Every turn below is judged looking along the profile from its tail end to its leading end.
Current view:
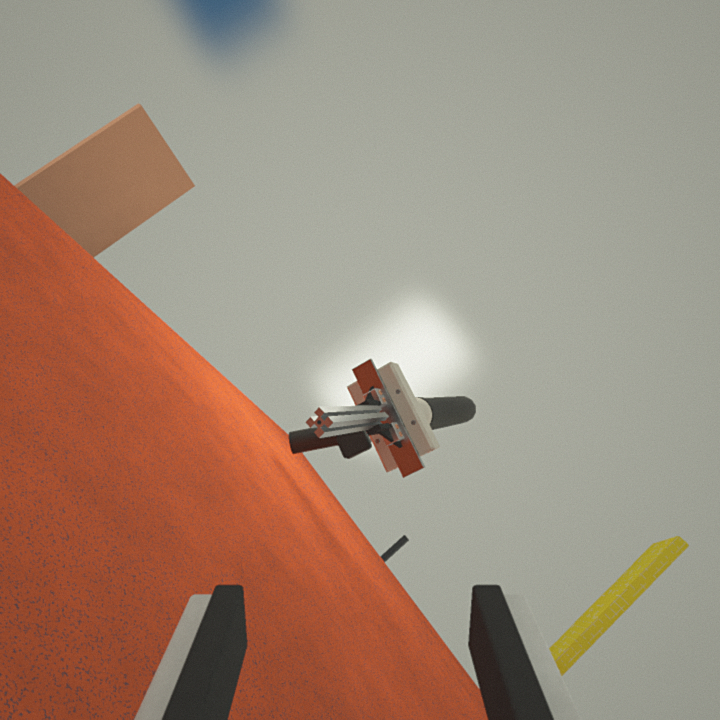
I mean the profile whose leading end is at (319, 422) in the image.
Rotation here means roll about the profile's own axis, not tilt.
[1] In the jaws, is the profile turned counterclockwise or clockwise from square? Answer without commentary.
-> Clockwise
